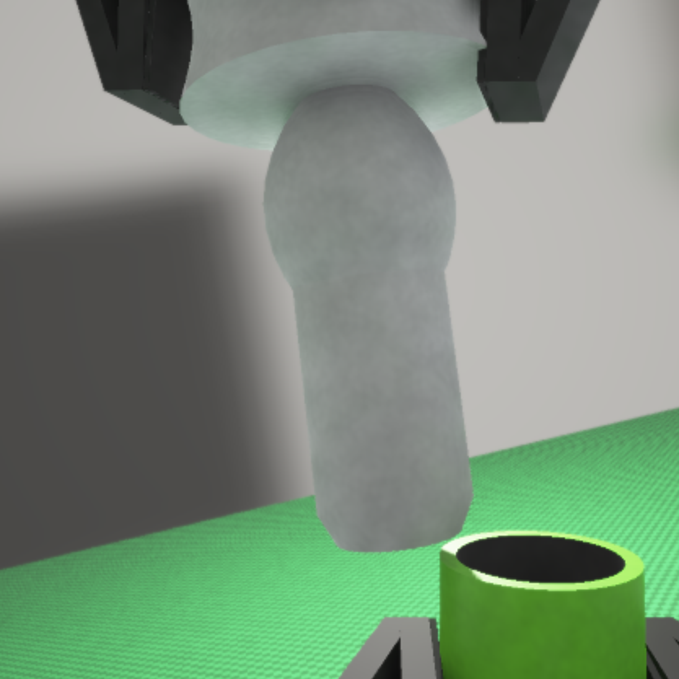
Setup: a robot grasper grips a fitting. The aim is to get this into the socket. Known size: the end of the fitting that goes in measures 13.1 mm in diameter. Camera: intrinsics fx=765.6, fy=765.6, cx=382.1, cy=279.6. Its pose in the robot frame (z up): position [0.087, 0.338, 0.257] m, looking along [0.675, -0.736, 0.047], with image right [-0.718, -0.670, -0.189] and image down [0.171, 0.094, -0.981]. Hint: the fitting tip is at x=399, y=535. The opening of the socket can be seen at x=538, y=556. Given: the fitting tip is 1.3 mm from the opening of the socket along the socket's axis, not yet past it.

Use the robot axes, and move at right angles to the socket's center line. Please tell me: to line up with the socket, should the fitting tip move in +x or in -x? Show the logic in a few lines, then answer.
Move right ≈ 11.3 mm, along [-0.79, -0.59, -0.19]
Move away from the camera ≈ -0.4 mm, along [0.60, -0.80, -0.04]
x: 11.3 × -0.79 + -0.4 × 0.6 = -9.2 mm
=> -x
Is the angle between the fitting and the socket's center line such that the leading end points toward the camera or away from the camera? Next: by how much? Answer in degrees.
toward, 1 degree
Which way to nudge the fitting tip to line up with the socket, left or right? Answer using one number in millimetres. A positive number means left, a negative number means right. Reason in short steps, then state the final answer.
Leading end at x=399, y=535, socket at x=538, y=556
Gap along the axis ≈ 1.3 mm
Pushed straight in, it lands at x=399, y=550
Its miss has a component of 139.9 px left
Scale that way ≈ 12.33 px/mm
Offset = 139.9 / 12.33 = 11.3 mm
=> -11.3
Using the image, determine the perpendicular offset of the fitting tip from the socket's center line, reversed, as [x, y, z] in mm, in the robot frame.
[-9.2, -6.3, -2.1]
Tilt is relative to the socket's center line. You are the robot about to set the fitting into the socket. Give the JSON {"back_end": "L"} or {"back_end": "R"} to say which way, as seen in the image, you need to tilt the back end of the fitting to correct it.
{"back_end": "R"}
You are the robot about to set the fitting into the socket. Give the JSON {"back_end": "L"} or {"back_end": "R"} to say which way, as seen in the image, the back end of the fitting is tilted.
{"back_end": "L"}
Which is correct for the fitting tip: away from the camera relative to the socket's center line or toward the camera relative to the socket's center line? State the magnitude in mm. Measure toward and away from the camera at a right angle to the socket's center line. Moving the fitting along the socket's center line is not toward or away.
away, 0.4 mm
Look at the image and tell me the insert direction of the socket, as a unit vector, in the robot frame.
[0.12, 0.14, -0.98]
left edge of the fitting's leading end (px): x=337, y=541
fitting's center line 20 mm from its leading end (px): x=370, y=296
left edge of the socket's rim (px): x=455, y=554
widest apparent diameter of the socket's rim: 170 px
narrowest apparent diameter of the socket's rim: 48 px
